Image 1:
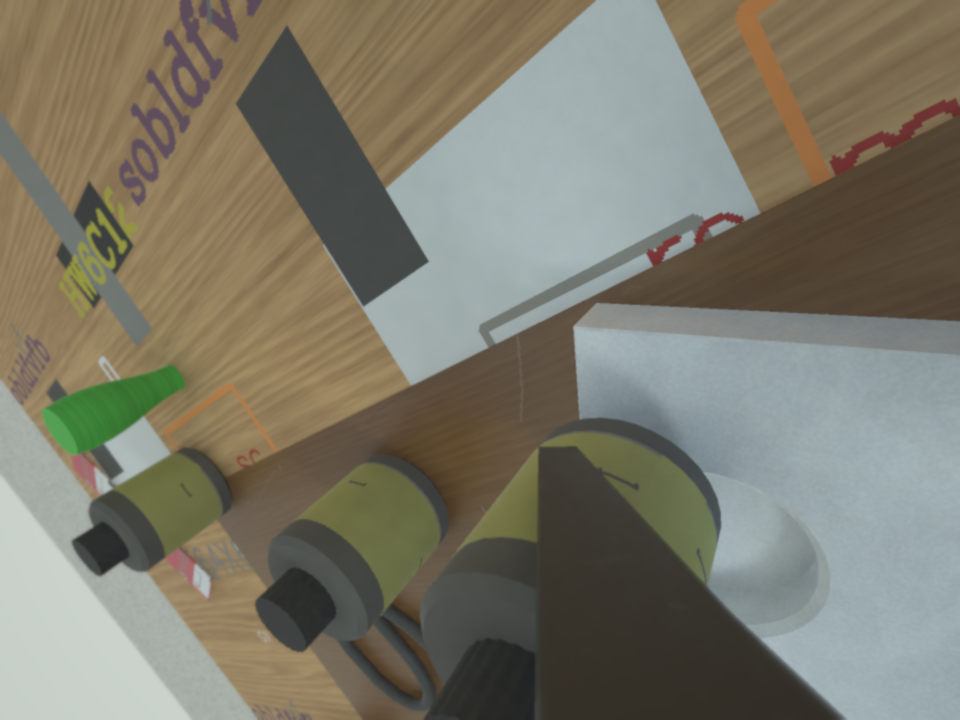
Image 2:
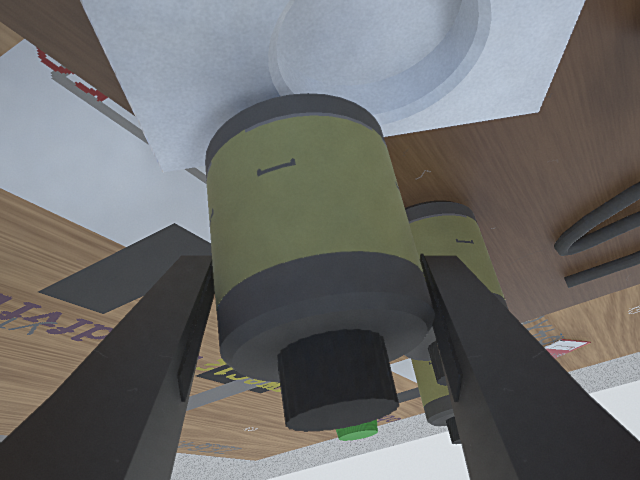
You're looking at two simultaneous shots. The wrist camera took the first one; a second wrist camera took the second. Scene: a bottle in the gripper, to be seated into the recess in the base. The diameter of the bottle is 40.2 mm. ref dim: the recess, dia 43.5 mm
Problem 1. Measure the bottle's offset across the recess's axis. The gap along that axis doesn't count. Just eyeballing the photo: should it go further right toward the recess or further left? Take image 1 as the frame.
It should go further right.
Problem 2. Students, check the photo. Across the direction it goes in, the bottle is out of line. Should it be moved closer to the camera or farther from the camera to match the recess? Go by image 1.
Farther
